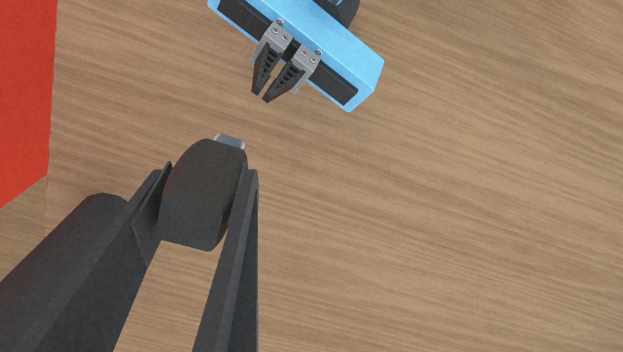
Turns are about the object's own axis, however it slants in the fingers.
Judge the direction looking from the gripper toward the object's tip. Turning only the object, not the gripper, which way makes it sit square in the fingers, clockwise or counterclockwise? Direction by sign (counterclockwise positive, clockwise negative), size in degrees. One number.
19
